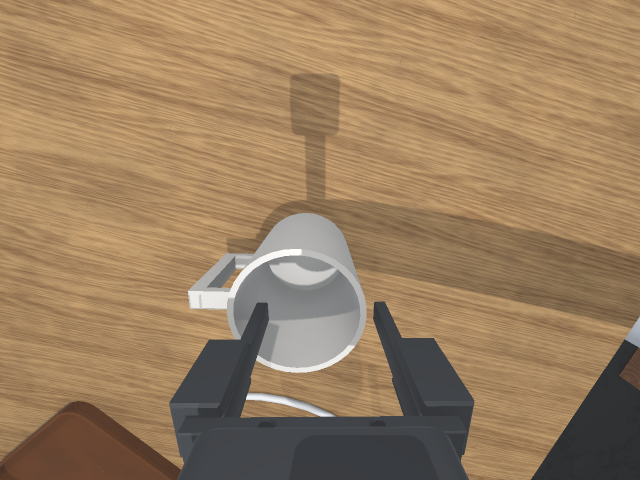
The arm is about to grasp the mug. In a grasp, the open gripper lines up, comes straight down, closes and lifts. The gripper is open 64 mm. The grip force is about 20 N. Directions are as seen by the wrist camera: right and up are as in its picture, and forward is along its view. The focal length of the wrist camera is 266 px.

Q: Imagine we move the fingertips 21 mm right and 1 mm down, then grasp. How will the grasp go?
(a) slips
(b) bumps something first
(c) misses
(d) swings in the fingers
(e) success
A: e
